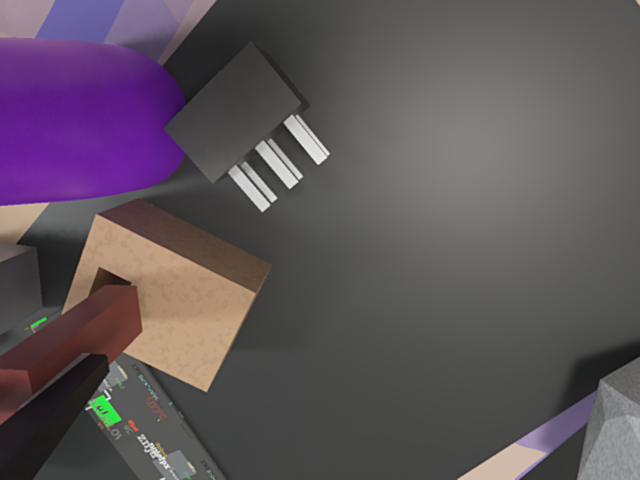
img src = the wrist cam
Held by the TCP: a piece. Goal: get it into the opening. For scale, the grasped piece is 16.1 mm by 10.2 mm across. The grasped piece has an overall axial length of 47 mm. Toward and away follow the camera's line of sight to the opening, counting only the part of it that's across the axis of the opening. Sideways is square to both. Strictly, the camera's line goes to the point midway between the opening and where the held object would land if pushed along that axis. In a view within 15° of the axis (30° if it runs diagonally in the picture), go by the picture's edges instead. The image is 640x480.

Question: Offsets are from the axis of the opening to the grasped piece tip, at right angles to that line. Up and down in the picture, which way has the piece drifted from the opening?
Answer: Down
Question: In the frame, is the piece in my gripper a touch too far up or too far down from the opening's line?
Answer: down
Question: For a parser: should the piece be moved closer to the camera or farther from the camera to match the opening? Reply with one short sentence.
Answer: It should be moved farther from the camera.
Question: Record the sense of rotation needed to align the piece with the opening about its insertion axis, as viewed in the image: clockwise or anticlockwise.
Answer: clockwise
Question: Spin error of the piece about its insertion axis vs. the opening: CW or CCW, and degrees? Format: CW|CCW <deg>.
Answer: CCW 27
